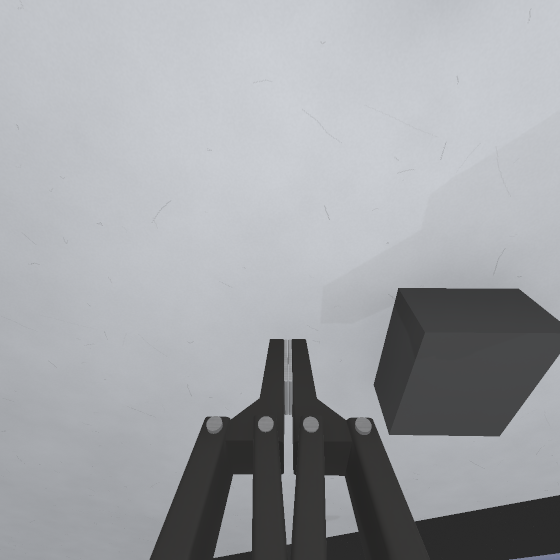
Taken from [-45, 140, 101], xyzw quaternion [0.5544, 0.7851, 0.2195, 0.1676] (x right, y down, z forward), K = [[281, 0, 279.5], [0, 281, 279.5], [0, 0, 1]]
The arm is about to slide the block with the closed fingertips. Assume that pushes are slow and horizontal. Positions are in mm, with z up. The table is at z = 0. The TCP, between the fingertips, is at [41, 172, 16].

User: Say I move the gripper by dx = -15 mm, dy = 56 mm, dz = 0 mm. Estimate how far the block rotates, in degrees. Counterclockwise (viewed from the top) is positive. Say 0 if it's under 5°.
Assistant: 0
